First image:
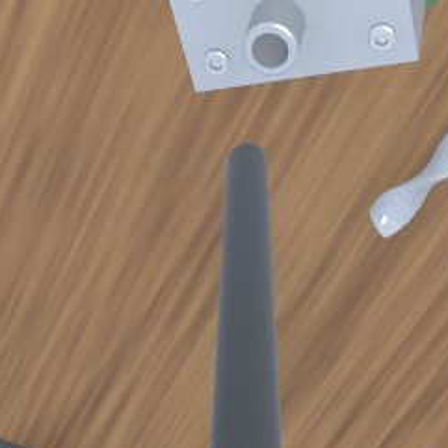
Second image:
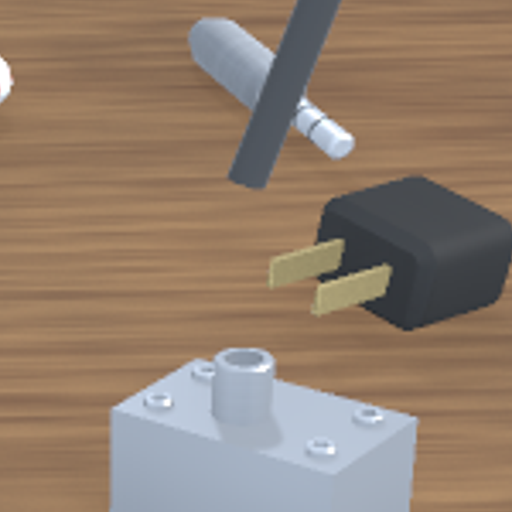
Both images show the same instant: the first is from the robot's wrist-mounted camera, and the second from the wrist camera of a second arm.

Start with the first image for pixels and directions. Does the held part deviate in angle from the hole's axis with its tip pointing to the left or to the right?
left

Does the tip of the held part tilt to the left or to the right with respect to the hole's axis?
left

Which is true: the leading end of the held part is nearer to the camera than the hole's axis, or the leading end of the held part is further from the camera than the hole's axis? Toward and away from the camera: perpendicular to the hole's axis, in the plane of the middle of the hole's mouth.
further

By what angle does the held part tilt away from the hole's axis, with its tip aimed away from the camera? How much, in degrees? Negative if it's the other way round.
19

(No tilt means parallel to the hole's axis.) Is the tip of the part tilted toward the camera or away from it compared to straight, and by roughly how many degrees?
Away from the camera, 19°

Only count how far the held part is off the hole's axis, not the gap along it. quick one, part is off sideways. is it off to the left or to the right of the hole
to the right

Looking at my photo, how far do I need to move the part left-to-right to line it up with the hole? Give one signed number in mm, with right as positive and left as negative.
-1.6 mm
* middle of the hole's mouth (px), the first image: [270, 50]
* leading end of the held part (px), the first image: [247, 163]
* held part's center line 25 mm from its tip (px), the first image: [247, 212]
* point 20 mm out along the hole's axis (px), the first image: [251, 111]
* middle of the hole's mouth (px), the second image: [243, 358]
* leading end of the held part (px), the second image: [246, 182]
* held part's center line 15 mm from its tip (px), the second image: [283, 90]
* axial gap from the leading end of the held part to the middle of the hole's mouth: 31.2 mm
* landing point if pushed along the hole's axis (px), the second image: [237, 364]
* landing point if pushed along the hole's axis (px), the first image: [275, 63]
